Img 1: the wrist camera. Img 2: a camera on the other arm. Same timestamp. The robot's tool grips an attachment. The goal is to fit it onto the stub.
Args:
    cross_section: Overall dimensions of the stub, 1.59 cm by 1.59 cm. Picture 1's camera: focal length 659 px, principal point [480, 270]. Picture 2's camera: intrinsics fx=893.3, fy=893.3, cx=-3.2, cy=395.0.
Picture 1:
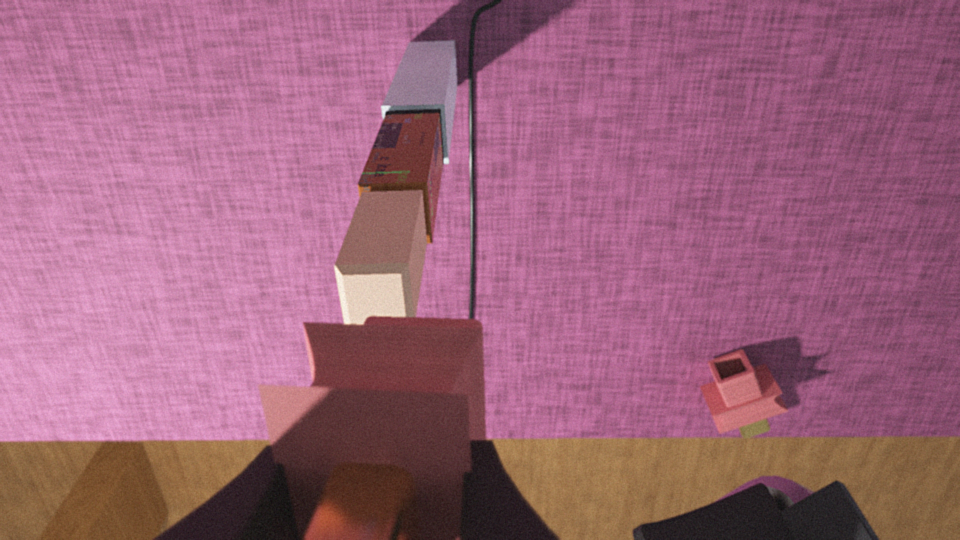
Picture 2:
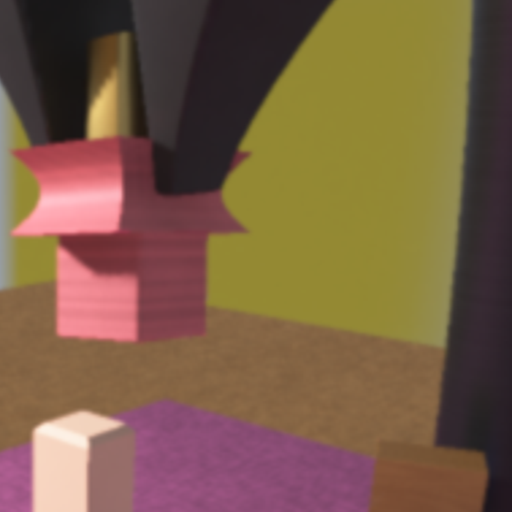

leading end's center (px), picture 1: [426, 367]
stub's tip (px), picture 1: [374, 299]
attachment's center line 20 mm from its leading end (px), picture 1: [403, 436]
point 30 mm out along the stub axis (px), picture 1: [351, 392]
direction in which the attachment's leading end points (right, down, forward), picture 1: [0.12, -0.43, 0.89]
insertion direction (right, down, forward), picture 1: [0.00, -0.52, 0.86]
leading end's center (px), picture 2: [131, 335]
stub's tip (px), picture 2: [85, 423]
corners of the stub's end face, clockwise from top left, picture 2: [45, 423], [83, 411], [125, 423], [87, 437]
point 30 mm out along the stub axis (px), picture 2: [88, 289]
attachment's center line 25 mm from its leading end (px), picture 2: [133, 210]
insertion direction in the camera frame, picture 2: [0.01, 0.95, 0.30]
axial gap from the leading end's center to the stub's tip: 22.4 mm
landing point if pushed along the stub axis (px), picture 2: [127, 439]
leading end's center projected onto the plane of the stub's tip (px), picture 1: [434, 300]

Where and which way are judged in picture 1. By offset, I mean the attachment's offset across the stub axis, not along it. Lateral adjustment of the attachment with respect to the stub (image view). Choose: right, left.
Left

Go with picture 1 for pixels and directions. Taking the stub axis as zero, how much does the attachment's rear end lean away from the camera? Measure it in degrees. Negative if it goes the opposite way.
-4

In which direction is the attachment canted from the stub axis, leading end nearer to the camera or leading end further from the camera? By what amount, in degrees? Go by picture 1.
4 degrees further

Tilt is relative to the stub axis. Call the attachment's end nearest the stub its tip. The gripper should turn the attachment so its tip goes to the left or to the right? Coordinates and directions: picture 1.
So the tip goes to the left.

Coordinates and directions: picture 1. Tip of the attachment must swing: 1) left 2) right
1

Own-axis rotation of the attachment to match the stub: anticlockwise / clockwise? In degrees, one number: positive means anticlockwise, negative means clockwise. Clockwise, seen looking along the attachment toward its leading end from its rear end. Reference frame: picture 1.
0

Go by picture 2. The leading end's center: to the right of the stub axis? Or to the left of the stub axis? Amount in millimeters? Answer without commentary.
9.3 mm right
